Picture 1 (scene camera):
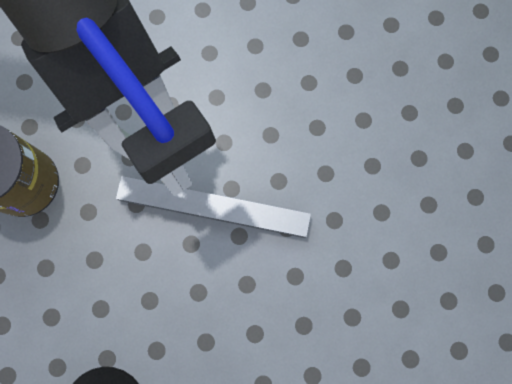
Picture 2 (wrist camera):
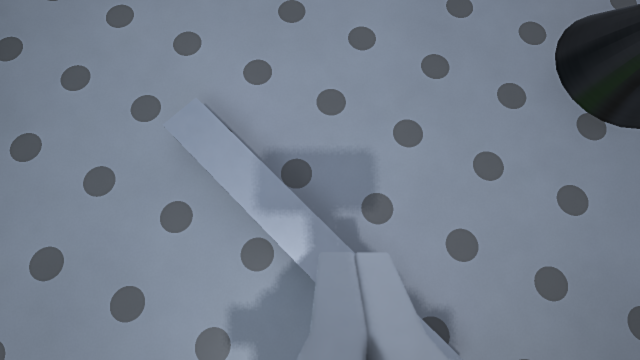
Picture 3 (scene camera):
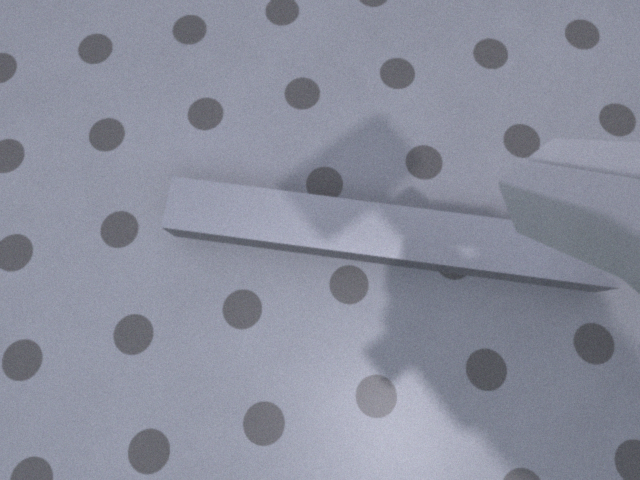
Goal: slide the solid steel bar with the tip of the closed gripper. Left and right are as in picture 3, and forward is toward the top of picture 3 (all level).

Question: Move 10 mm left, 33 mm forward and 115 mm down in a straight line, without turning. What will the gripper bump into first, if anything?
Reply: The solid steel bar
